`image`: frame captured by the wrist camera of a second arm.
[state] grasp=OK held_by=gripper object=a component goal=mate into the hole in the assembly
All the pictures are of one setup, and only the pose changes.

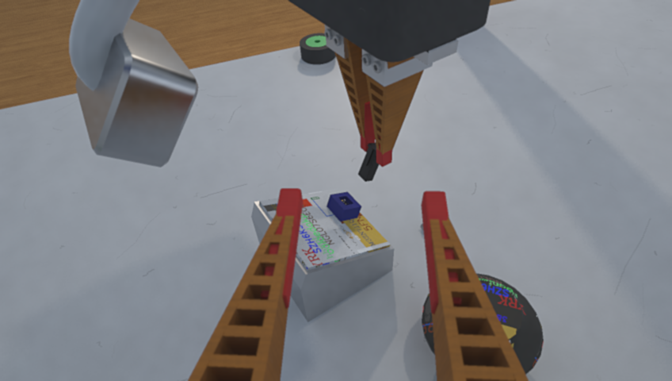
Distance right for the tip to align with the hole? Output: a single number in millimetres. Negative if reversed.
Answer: -7
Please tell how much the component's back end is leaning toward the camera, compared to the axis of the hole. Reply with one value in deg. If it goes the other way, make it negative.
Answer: 1
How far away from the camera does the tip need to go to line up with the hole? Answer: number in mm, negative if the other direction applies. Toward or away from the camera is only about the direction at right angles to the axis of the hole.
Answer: 5
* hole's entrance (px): [346, 200]

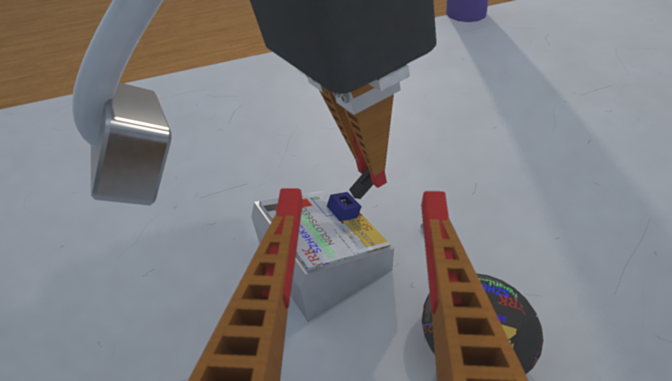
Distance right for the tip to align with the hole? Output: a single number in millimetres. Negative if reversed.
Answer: -4
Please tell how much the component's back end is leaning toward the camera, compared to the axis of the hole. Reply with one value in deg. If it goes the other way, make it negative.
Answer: -6
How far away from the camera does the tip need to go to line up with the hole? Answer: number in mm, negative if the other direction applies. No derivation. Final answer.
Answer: 2
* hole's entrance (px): [346, 200]

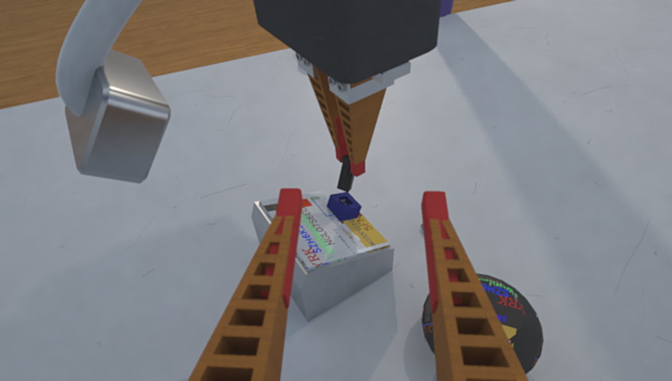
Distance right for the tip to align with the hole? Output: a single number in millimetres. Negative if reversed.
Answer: 4
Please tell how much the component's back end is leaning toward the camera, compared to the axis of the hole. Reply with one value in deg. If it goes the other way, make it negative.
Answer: -5
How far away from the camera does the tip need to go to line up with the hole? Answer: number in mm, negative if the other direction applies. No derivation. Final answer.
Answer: -1
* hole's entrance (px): [346, 200]

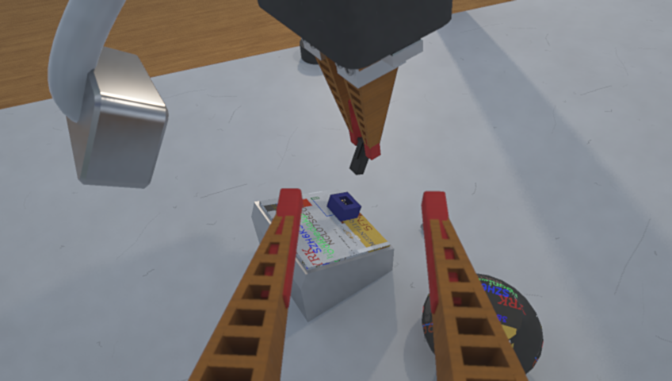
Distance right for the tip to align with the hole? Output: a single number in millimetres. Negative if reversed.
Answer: 0
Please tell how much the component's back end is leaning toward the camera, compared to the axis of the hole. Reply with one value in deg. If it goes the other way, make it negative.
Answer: 0
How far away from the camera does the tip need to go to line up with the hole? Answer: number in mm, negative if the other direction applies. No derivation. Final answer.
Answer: 0
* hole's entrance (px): [346, 200]

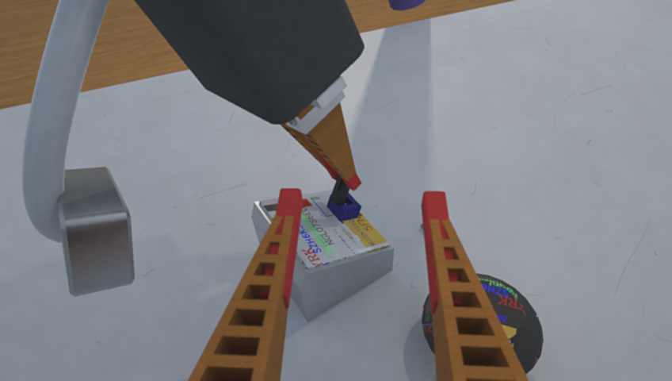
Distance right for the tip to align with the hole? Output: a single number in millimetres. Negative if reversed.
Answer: 6
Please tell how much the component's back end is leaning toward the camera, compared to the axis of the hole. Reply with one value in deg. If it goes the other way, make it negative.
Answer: -2
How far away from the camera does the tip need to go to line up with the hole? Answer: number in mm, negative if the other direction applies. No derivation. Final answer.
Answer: 6
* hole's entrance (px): [346, 200]

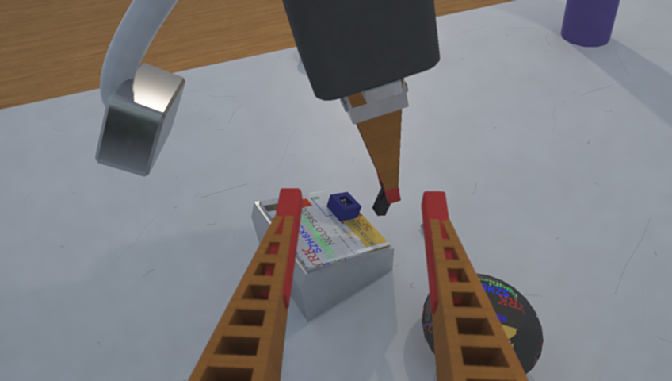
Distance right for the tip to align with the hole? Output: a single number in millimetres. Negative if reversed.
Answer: -23
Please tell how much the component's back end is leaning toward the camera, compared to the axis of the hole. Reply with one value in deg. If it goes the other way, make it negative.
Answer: 2
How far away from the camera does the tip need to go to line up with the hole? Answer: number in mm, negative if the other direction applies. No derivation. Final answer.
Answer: 8
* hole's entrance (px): [346, 200]

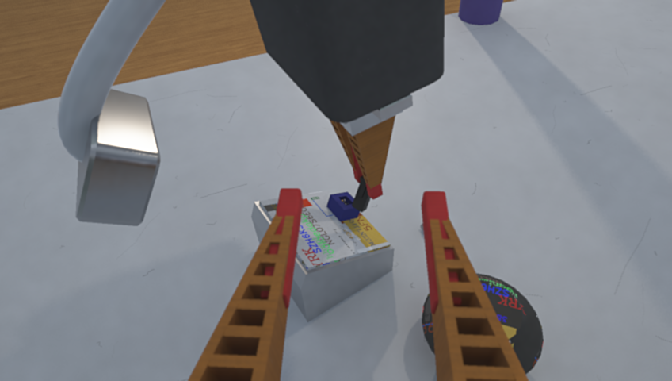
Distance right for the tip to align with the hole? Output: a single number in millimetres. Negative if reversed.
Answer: -10
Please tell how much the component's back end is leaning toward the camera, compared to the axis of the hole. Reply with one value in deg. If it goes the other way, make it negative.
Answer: 0
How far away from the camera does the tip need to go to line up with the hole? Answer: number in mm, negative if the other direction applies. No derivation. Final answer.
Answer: 8
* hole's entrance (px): [346, 200]
